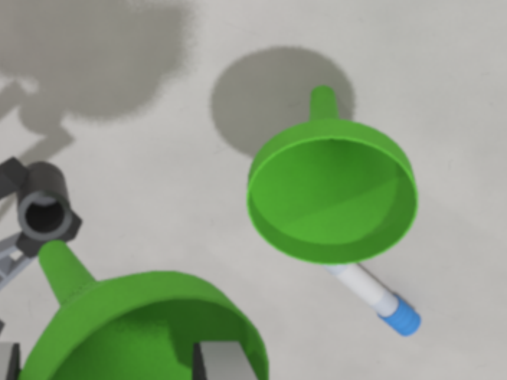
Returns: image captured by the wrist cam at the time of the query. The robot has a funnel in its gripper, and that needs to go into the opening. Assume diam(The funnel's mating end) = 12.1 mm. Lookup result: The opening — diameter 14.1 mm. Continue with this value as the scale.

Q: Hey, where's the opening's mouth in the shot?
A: [44, 215]
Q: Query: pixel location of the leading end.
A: [53, 255]
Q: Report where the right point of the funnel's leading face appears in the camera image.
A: [69, 251]
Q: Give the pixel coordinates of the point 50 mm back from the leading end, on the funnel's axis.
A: [119, 356]
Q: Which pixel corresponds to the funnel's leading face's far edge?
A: [55, 269]
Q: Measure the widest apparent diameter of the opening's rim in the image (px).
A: 40 px
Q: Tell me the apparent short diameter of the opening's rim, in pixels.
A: 36 px
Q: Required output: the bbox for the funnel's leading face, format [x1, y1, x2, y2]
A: [37, 240, 69, 270]
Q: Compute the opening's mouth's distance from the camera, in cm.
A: 26.5 cm
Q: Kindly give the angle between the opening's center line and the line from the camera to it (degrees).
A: 26°
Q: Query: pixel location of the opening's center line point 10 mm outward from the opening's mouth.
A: [46, 228]
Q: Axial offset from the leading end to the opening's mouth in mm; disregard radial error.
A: 46 mm
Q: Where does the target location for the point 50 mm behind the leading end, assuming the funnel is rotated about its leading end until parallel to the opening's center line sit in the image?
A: [68, 361]
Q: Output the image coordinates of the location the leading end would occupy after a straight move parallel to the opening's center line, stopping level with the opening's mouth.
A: [45, 191]
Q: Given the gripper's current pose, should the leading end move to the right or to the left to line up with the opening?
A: Left
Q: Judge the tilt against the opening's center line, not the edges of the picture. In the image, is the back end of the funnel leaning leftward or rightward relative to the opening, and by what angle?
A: Rightward, 13°
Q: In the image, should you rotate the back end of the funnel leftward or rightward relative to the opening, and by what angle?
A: Leftward, 13°
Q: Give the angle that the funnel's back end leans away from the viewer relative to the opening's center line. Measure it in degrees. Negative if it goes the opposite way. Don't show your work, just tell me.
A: +2
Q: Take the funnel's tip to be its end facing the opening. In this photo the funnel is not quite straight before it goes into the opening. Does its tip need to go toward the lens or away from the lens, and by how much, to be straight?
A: Away from the lens, 2°
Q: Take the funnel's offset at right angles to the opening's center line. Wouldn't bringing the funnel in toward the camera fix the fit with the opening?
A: No
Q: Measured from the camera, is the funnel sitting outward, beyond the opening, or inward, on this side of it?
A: Inward
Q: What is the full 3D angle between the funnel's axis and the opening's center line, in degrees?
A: 14°
